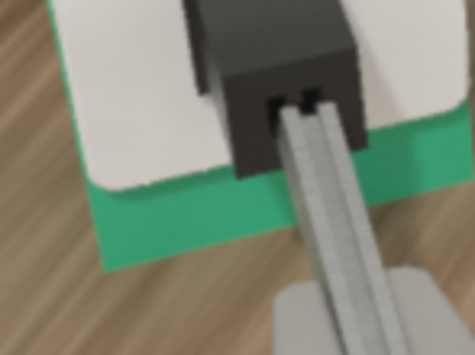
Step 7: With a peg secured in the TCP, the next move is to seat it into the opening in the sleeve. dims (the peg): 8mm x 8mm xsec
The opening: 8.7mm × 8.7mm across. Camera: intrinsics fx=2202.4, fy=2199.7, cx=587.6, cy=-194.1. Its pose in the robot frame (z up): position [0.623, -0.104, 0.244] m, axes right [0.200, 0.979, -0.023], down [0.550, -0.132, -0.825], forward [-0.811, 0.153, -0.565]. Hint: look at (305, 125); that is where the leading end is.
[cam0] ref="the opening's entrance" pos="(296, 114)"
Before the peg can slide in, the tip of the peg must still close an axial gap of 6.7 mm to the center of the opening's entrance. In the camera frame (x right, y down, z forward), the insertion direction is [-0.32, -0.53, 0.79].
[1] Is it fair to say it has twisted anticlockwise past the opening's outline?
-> No
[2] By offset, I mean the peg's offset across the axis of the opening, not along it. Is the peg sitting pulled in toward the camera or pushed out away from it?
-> Pulled in toward the camera, 3.4 mm.
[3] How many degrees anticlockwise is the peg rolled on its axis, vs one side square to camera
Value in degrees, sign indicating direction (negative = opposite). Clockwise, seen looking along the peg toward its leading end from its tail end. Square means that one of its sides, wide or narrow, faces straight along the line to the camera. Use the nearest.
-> -15
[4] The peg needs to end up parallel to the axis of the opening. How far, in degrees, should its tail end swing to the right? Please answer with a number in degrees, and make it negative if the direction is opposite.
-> +2
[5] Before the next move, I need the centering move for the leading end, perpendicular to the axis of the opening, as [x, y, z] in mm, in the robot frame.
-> [0.0, -0.3, -3.5]
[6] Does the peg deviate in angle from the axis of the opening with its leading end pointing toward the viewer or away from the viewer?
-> Toward
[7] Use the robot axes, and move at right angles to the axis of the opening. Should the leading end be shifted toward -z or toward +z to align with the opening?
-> -z
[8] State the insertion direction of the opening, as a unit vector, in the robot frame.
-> [-0.99, -0.12, 0.00]
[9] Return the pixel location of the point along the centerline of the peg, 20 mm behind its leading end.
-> (333, 222)
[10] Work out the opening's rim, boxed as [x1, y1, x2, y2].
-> [266, 88, 326, 139]
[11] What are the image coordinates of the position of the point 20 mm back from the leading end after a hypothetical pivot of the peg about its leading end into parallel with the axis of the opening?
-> (335, 213)
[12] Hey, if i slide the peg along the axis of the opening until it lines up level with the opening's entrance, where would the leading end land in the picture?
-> (296, 97)
